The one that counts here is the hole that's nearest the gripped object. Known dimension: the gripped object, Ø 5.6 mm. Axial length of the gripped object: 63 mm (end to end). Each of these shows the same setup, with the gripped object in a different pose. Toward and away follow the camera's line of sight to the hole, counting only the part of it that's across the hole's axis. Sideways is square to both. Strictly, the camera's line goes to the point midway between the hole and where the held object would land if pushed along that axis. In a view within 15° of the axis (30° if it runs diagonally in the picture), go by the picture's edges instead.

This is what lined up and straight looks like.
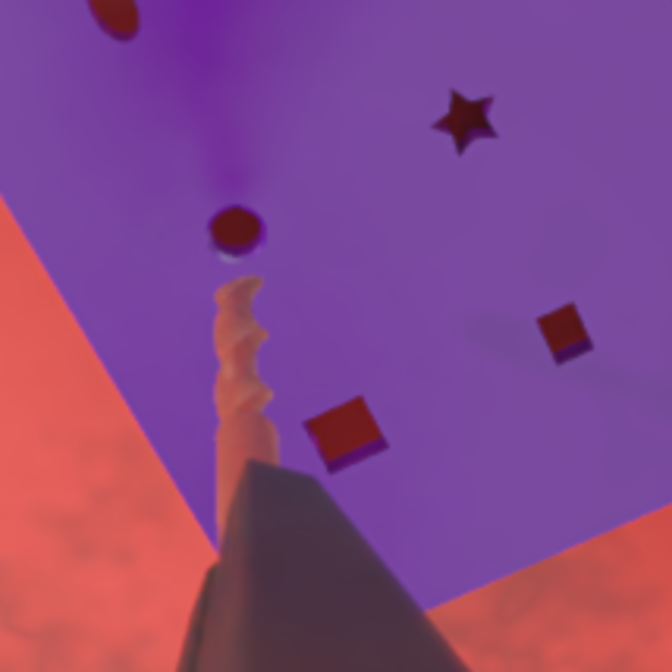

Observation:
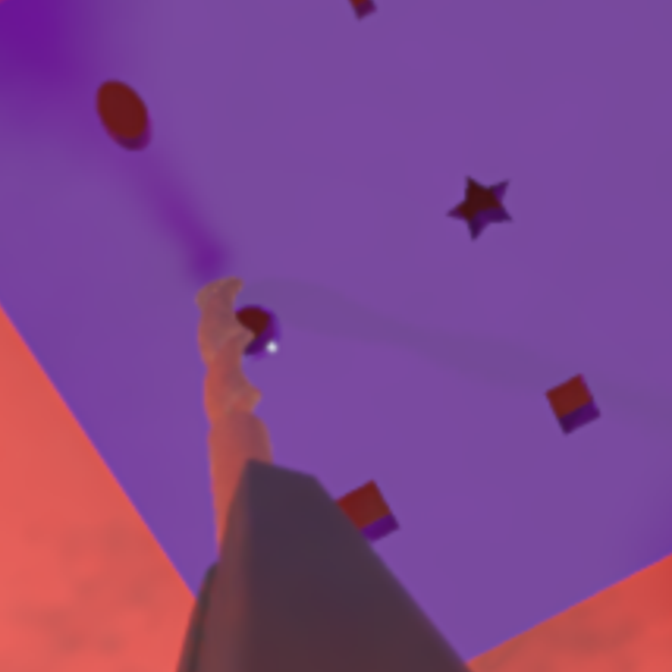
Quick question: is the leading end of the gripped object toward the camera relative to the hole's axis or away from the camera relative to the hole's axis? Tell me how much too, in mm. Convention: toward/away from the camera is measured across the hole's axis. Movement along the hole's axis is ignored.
Toward, 7.9 mm
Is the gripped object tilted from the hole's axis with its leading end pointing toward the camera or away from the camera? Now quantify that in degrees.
Away, 6 degrees
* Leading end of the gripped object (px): (219, 290)
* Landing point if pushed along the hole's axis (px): (214, 278)

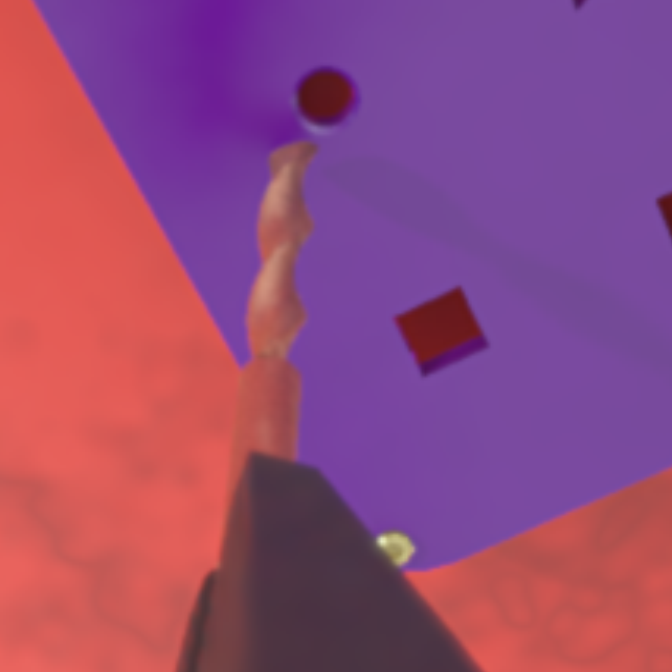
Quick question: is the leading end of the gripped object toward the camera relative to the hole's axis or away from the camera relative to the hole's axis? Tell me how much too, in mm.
Away, 3.7 mm
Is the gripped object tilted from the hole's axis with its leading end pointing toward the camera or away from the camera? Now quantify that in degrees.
Toward, 15 degrees
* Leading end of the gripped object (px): (293, 154)
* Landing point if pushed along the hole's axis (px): (292, 142)

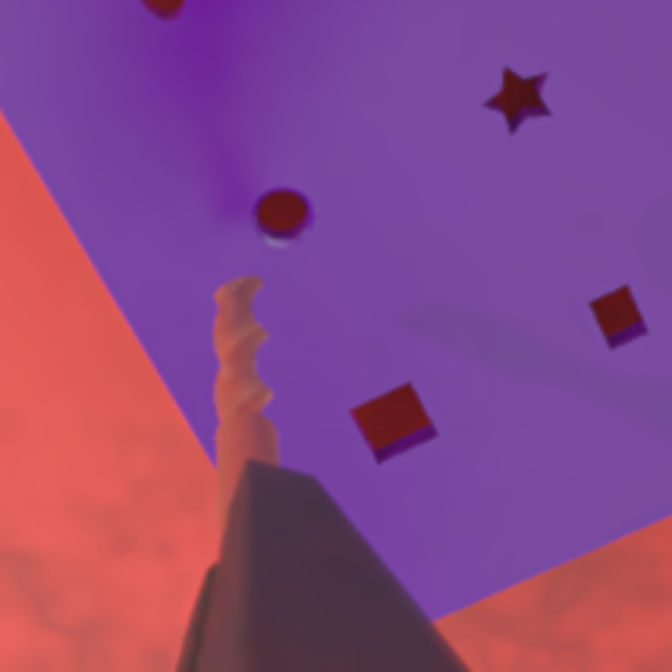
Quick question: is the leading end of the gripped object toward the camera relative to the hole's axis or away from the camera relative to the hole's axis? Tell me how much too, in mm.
Away, 3.0 mm
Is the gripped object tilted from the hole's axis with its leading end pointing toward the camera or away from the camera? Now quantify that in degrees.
0 degrees
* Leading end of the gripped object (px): (239, 288)
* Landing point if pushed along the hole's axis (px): (237, 247)
